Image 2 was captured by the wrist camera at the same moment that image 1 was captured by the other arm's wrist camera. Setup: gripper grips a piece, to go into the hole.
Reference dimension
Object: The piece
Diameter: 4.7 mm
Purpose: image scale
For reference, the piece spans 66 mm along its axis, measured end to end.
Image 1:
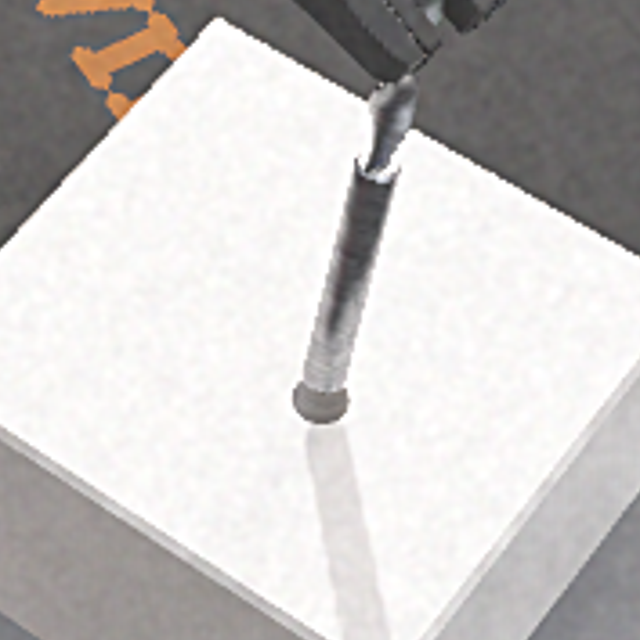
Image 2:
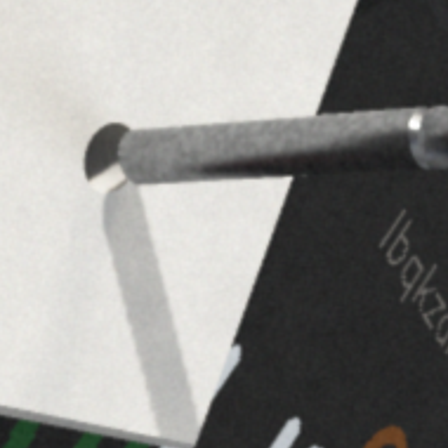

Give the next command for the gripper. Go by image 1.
Swing the piece's tail end 6° to the left and 16° toward the viewer, pivoting on its leading end. Shift the piece 1 mm toward the viewer. Then push it straight in.
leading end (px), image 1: (322, 380)
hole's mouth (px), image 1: (320, 399)
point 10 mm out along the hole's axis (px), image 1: (326, 349)
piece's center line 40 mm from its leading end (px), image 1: (399, 81)
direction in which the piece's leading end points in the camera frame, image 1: [-0.10, 0.77, 0.63]
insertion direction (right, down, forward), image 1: [0.05, 0.58, 0.81]
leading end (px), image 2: (134, 157)
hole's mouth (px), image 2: (111, 157)
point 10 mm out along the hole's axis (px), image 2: (199, 187)
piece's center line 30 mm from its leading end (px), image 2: (434, 137)
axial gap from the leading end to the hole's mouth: 3 mm
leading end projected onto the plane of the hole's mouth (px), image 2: (110, 149)
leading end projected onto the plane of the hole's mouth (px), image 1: (321, 393)

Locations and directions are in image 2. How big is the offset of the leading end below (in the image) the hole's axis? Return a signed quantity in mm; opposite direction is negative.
-1

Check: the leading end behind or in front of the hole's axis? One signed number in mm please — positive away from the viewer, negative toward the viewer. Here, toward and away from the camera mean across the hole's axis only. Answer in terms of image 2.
0
